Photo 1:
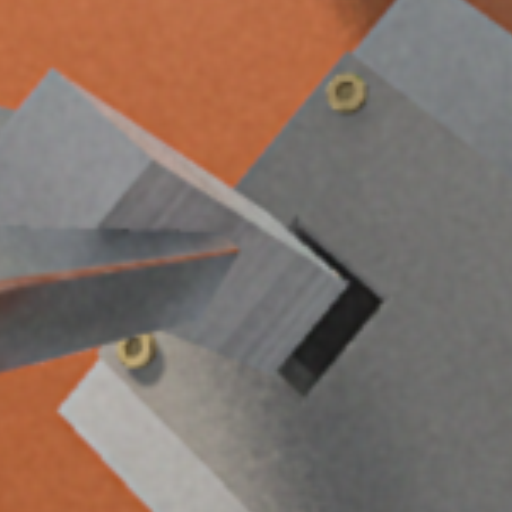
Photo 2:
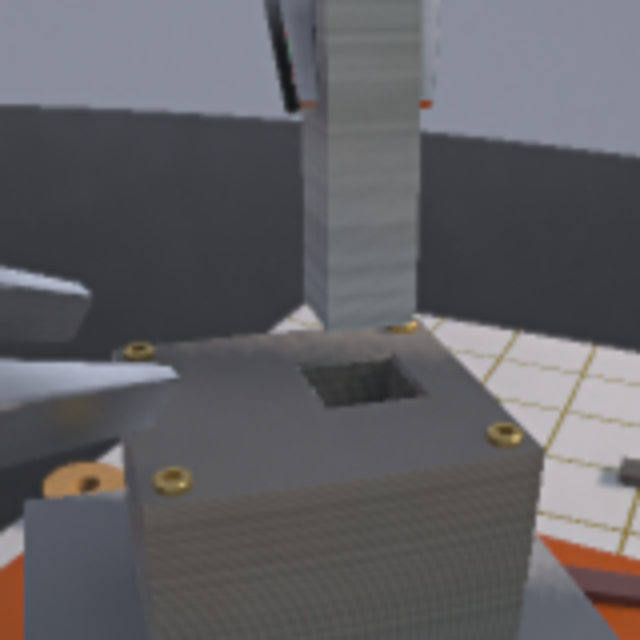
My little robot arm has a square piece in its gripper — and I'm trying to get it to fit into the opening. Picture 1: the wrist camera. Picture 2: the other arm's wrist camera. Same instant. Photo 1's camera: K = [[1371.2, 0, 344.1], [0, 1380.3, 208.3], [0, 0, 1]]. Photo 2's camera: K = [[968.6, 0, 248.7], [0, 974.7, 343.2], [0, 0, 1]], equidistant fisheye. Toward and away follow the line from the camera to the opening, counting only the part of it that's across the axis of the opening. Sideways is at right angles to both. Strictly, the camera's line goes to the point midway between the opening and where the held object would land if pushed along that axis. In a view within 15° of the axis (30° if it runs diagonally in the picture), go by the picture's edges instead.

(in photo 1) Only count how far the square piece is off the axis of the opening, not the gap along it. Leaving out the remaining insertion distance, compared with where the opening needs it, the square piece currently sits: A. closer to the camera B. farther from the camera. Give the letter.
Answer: A
